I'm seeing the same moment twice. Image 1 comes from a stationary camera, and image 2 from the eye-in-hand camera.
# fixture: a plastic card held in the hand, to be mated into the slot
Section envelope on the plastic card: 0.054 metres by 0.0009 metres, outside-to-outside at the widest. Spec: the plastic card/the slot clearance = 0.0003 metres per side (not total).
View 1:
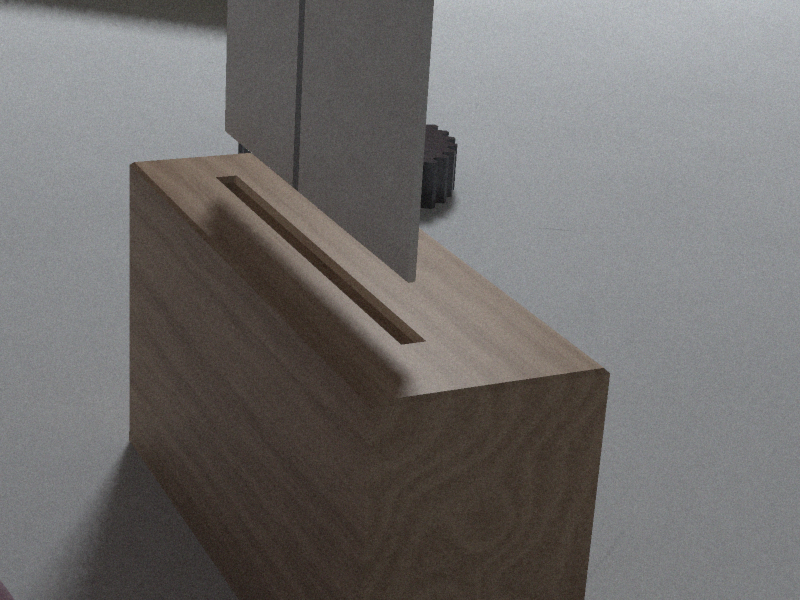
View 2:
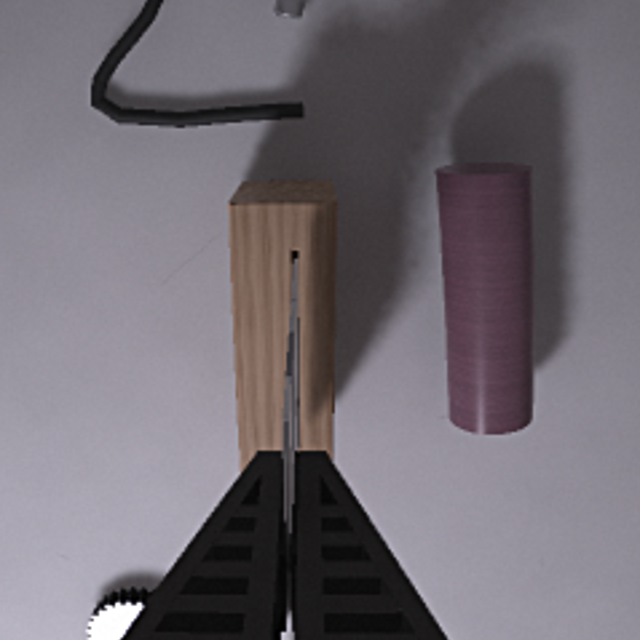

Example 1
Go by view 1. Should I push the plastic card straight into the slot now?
Yes. It's lined up and straight, so push it straight in.
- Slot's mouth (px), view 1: (309, 250)
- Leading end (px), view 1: (309, 199)
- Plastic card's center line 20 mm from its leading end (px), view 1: (316, 25)
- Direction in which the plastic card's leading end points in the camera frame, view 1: [-0.06, 0.93, 0.37]
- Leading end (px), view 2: (296, 363)
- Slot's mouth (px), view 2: (296, 354)
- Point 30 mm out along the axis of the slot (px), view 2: (294, 403)
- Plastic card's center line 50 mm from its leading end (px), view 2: (293, 462)
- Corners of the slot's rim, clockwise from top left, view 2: (292, 254), (298, 254), (299, 443), (294, 443)
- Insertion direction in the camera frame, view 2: [0.00, -0.54, 0.84]
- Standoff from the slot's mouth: 6 mm
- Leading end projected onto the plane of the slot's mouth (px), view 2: (297, 354)
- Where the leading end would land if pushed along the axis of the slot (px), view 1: (307, 250)
